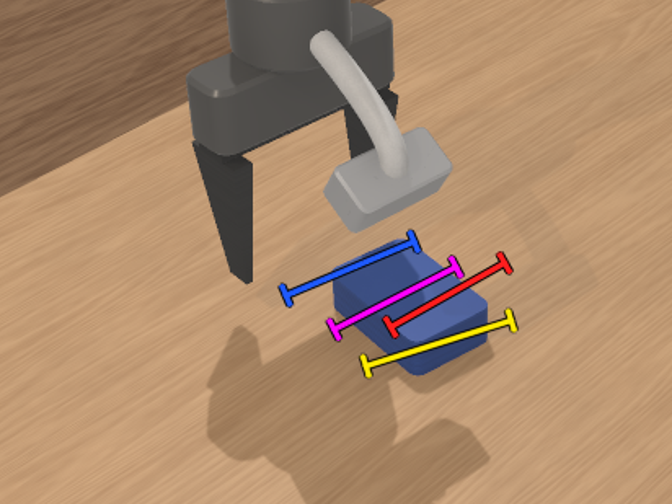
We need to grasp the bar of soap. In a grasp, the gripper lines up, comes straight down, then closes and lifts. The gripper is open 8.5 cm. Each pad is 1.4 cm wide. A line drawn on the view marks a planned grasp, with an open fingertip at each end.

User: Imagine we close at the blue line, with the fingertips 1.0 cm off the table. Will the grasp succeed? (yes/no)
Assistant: no
